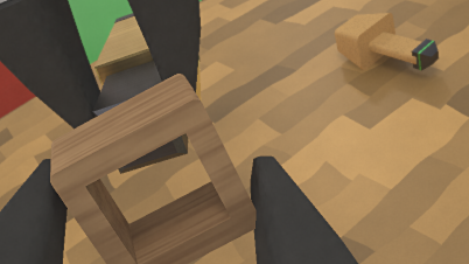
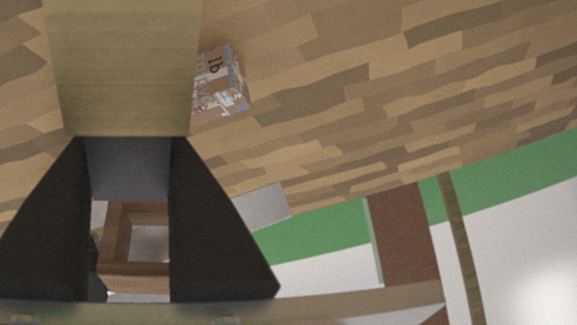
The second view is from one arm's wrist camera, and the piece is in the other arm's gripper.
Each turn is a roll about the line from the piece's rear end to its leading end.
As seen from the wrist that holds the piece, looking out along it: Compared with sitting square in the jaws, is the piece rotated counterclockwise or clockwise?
Counterclockwise
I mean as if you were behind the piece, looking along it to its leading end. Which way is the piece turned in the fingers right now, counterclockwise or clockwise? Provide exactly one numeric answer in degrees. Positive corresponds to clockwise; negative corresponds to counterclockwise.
-26
